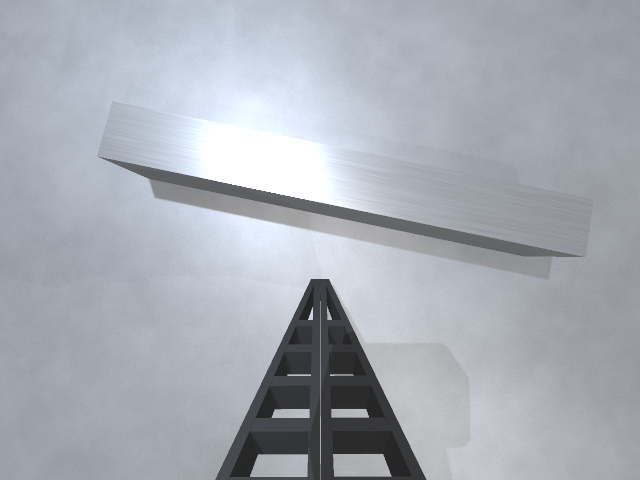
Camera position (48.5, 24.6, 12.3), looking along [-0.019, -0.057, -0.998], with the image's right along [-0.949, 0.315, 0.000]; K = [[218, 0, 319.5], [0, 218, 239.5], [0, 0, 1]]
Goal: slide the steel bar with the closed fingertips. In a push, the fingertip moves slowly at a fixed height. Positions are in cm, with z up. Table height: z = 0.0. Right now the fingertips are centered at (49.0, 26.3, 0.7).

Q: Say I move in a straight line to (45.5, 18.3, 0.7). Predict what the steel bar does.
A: It slides, and turns clockwise by about 20° (seen from above).

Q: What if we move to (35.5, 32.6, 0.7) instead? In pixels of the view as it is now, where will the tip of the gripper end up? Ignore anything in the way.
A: (603, 321)

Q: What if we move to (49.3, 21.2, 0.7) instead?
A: (285, 198)

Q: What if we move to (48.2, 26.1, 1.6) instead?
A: (335, 279)
